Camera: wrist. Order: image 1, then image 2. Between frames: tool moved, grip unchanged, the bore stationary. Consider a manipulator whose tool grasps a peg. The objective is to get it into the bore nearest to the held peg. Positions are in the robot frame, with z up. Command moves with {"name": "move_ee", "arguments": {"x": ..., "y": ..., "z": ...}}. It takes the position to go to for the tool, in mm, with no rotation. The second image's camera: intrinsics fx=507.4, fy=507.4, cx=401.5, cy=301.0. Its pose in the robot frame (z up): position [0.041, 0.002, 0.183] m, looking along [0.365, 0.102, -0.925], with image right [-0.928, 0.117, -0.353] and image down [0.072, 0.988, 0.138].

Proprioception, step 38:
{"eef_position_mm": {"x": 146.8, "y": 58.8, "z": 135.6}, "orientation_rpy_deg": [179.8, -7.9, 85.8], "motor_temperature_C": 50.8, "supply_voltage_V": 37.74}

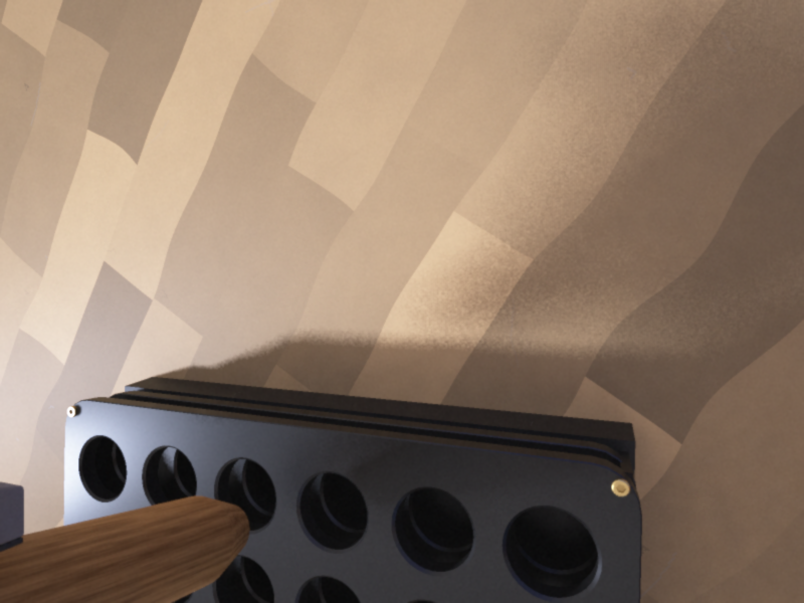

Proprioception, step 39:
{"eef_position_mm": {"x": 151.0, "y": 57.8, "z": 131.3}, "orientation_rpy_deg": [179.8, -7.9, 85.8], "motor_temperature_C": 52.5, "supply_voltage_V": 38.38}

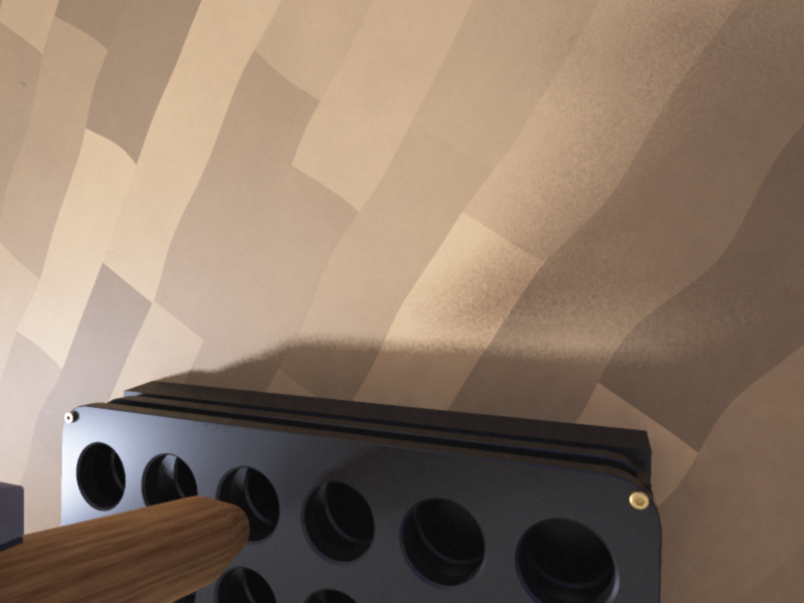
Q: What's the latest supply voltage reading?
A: 38.38 V
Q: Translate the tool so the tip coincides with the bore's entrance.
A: {"name": "move_ee", "arguments": {"x": 156.5, "y": 58.6, "z": 115.7}}
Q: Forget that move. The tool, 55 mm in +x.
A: {"name": "move_ee", "arguments": {"x": 206.0, "y": 57.8, "z": 131.3}}
